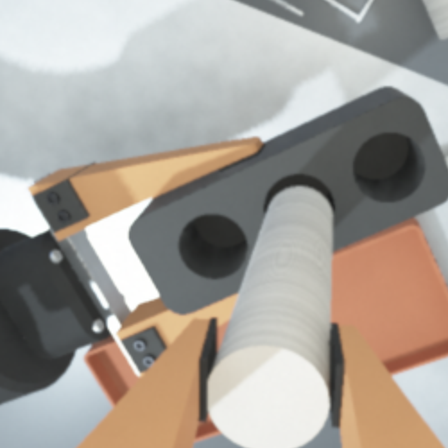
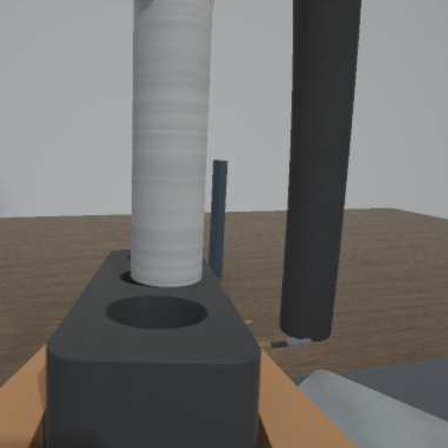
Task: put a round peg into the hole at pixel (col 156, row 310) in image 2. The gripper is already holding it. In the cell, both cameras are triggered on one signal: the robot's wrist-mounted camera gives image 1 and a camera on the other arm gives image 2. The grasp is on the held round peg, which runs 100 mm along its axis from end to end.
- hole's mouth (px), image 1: [213, 246]
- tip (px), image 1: [299, 218]
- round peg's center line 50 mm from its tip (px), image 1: [288, 281]
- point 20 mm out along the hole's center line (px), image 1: [204, 269]
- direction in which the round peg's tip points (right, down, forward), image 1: [0.08, -0.28, 0.96]
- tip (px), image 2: [166, 275]
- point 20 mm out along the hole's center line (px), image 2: [158, 229]
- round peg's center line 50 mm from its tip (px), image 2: [170, 119]
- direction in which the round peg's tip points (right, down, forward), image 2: [-0.02, 0.99, 0.17]
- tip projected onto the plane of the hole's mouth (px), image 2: [166, 277]
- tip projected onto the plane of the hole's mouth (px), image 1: [299, 217]
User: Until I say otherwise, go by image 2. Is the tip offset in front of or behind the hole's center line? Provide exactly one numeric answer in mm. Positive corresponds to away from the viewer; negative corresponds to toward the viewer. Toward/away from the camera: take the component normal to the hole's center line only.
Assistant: 33.1
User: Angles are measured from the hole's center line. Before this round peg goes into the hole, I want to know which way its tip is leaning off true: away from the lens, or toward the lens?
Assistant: Away from the lens
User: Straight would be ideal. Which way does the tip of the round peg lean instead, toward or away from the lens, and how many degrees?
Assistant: Away from the lens, 4°
